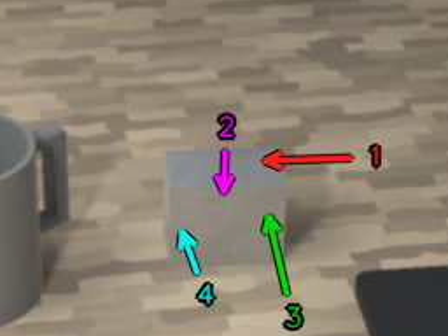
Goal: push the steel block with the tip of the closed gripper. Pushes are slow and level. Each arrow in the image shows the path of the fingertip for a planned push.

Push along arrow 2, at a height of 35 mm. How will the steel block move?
It slides along with almost no turn.
